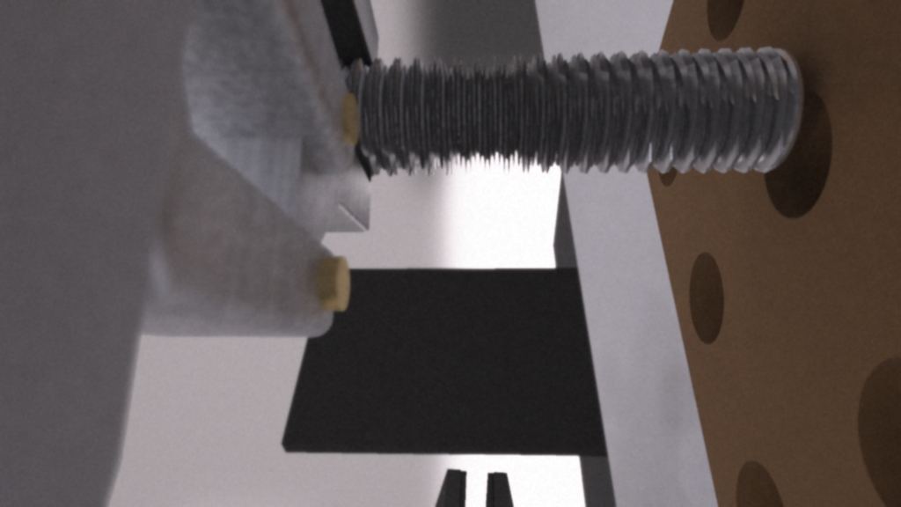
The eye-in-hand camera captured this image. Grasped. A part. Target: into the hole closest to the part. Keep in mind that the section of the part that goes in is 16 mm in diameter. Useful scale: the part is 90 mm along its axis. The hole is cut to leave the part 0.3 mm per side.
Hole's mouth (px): (794, 154)
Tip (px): (774, 110)
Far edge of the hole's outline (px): (764, 152)
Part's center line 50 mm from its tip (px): (391, 118)
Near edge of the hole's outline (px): (831, 156)
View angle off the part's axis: 65°
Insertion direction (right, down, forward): [1.00, -0.01, -0.05]
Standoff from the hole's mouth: 2.3 mm
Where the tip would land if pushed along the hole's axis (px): (792, 110)
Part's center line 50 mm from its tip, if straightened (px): (391, 118)
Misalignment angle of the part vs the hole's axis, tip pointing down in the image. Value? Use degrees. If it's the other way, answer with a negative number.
0
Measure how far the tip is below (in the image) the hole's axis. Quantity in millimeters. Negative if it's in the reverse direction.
-5.5
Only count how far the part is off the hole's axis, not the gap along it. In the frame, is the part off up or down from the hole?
up
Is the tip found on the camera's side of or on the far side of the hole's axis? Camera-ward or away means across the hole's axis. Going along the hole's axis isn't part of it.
Far side
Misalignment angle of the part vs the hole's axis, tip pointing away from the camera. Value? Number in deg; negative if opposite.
0
